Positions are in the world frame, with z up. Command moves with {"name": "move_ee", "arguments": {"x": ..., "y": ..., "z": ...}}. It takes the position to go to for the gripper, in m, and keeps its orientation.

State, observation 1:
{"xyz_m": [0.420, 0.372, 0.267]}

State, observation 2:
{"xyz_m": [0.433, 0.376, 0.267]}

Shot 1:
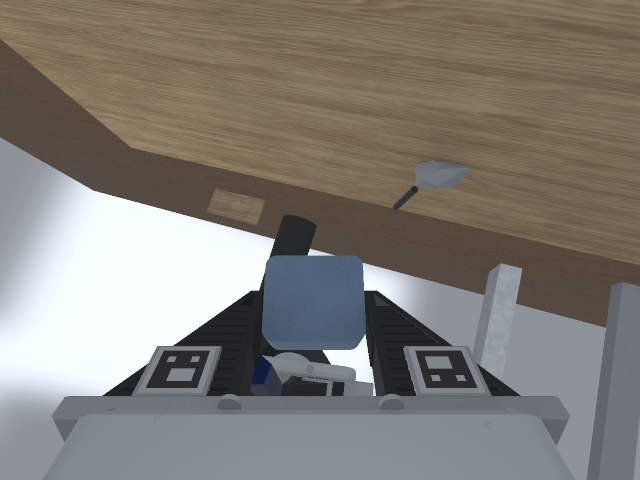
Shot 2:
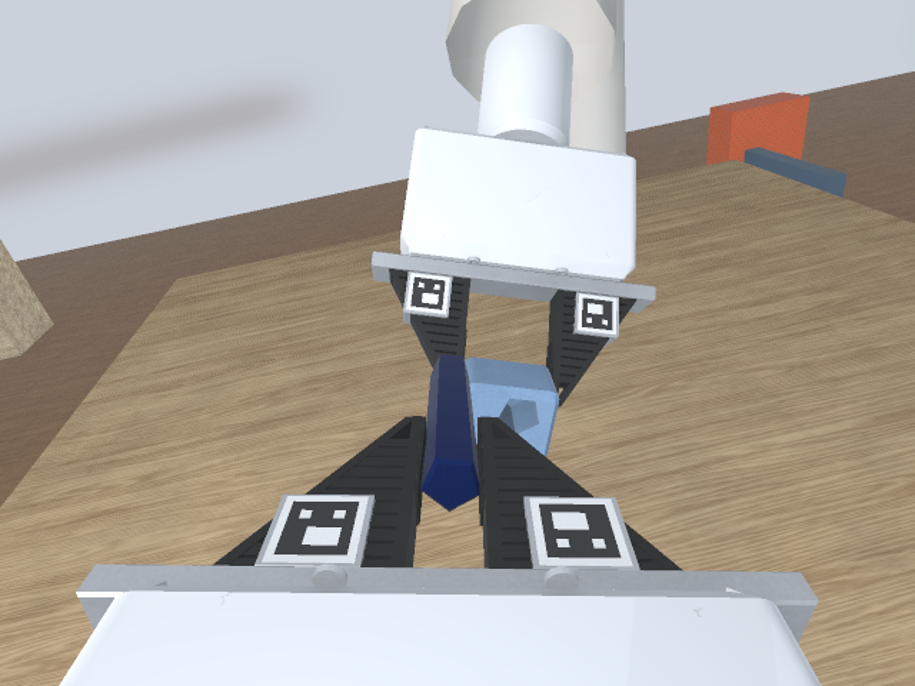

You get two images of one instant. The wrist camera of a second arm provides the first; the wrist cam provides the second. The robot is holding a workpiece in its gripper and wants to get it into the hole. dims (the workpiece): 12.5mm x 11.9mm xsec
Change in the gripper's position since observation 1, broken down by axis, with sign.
[0.013, 0.004, 0.000]
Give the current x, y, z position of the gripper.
[0.433, 0.376, 0.267]
